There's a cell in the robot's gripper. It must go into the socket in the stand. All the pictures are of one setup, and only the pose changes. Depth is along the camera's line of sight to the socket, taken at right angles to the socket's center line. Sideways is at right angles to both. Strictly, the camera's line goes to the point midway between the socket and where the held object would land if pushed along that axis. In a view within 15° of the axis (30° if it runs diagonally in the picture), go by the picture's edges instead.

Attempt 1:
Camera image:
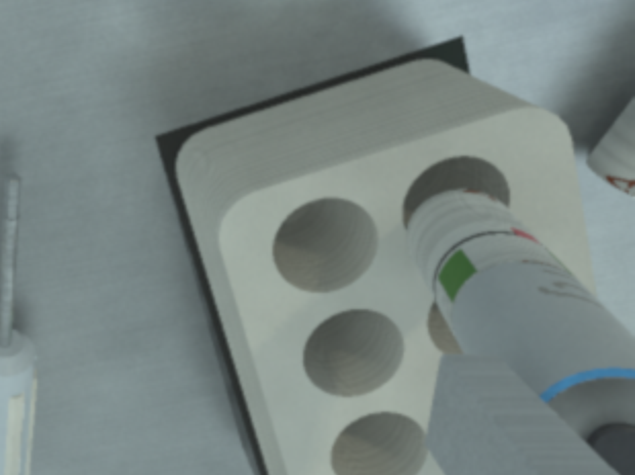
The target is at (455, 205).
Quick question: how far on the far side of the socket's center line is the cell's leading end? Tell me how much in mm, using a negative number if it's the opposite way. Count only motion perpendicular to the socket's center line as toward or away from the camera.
+3.4

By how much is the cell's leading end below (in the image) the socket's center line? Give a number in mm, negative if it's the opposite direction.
+3.8
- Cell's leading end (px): (461, 237)
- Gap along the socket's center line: 2.6 mm

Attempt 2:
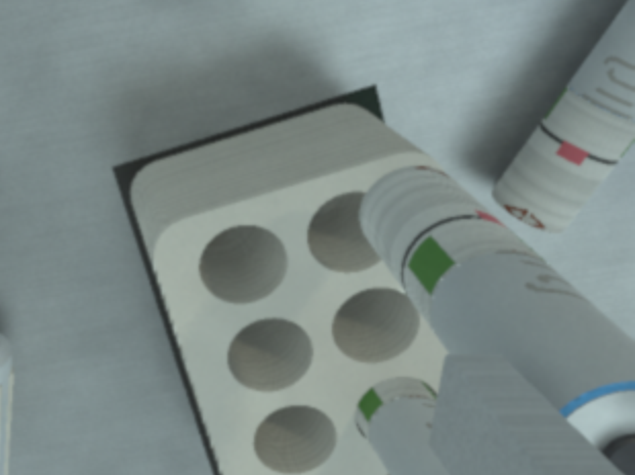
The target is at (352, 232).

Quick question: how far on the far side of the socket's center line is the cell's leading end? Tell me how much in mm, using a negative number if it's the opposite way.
-13.1

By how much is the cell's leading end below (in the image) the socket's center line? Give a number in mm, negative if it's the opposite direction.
-11.0
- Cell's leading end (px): (411, 212)
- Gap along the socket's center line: 26.7 mm

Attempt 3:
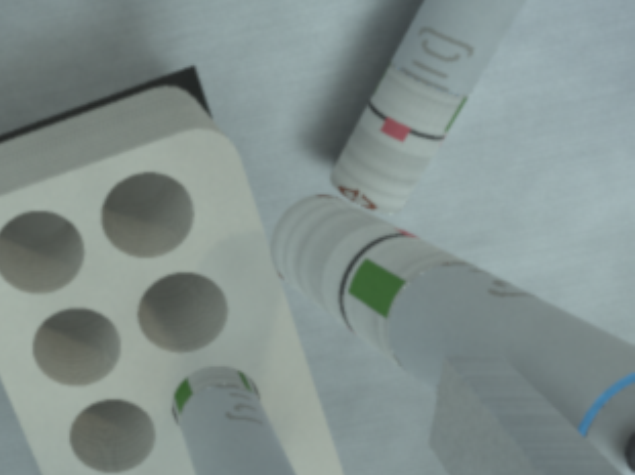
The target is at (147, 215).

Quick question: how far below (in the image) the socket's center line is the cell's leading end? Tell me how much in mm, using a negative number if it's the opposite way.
-4.3

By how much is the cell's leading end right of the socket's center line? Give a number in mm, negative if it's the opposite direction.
+26.8
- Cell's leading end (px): (315, 241)
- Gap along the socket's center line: 21.3 mm

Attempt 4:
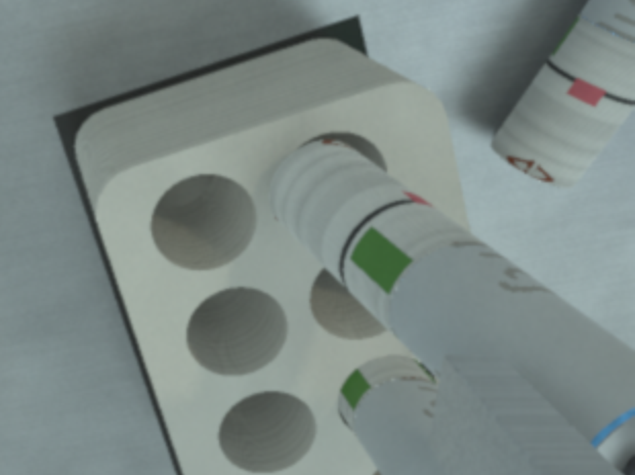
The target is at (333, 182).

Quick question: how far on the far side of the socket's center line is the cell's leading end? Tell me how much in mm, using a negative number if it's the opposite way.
-3.1
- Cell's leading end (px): (314, 185)
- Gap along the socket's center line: 1.8 mm

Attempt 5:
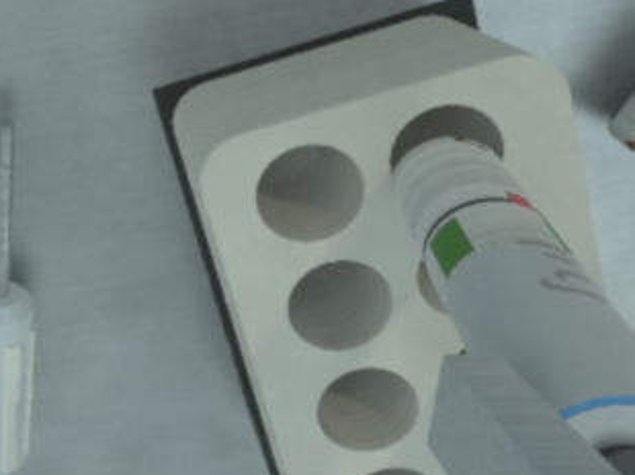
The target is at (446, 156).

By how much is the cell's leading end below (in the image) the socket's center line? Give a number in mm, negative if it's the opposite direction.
+3.4
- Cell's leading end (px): (446, 182)
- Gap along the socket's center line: 1.6 mm

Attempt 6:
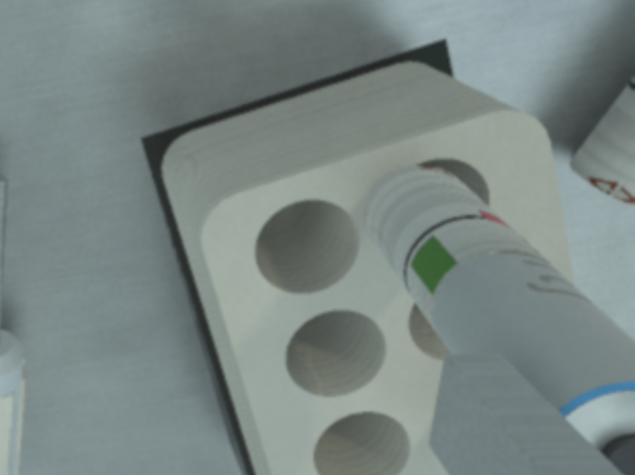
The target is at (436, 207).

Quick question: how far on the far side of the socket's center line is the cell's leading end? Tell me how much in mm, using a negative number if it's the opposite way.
-3.7
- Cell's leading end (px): (416, 212)
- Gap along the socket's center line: 2.0 mm
